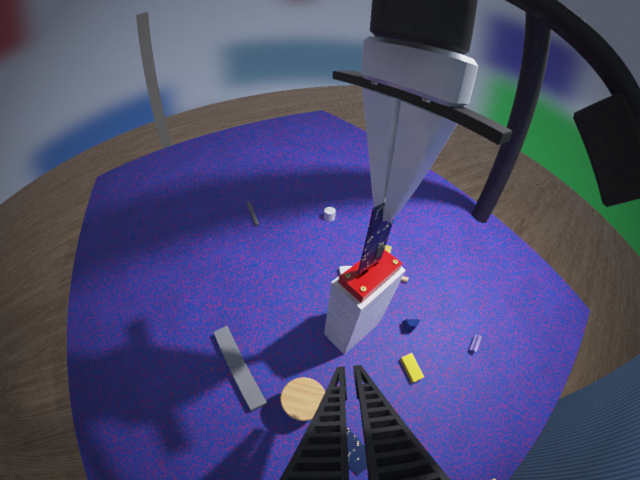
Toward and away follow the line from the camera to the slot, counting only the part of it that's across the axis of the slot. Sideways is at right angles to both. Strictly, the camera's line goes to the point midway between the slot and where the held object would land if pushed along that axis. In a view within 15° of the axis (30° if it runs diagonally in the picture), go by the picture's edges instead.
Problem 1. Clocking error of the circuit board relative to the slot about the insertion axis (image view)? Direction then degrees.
CW 5.5 deg
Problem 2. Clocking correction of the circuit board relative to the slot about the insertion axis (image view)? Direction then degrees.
CCW 5.5 deg
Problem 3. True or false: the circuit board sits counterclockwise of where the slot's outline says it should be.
False.
